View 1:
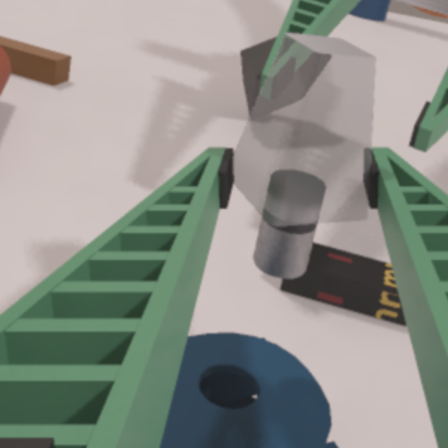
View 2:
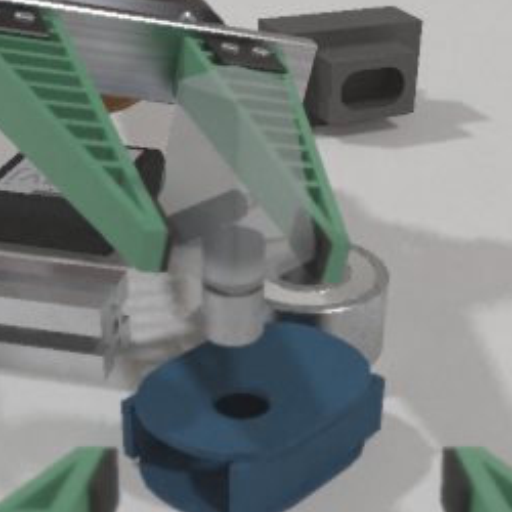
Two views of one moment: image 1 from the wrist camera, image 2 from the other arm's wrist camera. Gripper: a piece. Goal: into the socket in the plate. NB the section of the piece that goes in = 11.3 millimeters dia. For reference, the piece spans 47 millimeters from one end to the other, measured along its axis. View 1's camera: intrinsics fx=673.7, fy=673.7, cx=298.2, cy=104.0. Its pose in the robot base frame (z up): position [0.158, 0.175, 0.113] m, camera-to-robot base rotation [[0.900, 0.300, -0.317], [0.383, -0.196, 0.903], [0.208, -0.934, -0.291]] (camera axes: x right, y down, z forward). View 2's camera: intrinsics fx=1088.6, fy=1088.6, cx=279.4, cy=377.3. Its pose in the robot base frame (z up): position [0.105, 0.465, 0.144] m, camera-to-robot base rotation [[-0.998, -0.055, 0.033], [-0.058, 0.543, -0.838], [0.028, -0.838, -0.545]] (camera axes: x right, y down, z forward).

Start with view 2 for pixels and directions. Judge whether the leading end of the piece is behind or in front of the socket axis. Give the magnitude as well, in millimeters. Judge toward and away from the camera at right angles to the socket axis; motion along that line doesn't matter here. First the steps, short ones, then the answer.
View 2: lower end at [232, 331], socket at [241, 401]
View 1: lower end at [279, 263], socket at [229, 385]
Let g be the gap along the axis, d the offset away from view 2's camera, and s the offset to the right in view 2
s ≈ -1.9 mm
In view 2 it looks 13.0 mm out along the axis: 0.83 g + 0.56 d = 13.0
In view 1 it looks 24.4 mm out along the axis: 0.76 g - 0.62 d + 0.17 s = 24.4
Solving: g = 23.3 mm, d = -11.3 mm
=> in front, 11.3 mm
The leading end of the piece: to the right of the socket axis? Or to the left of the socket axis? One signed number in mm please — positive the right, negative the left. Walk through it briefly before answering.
Lower end at [232, 331], socket at [241, 401]
Gap along the axis ≈ 23.3 mm
Pushed straight in, it lands at [232, 433]
Its miss has a component of 9.3 px to the left
Scale that way ≈ 4.97 px/mm
Offset = 9.3 / 4.97 = 1.9 mm
=> -1.9
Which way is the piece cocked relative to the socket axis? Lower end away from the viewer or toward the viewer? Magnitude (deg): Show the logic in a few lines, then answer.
Lower end at [232, 331]
30 mm back along its center line: [233, 179]
If it were straight, that would be at [233, 179]
The difference has a component of 0.0 px toward the viewer
At about 2.31 px/mm, that's 0.0 / 2.31 = 0.0 mm
Its top leans asin(0.0 / 30) = 0° that way
=> 0°
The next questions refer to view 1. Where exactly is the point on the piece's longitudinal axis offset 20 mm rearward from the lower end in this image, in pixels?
[299, 176]
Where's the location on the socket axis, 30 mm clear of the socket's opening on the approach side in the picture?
[257, 255]
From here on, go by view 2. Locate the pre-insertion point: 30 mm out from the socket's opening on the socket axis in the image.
[243, 271]
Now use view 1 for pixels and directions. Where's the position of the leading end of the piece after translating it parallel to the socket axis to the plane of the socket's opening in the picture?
[257, 357]
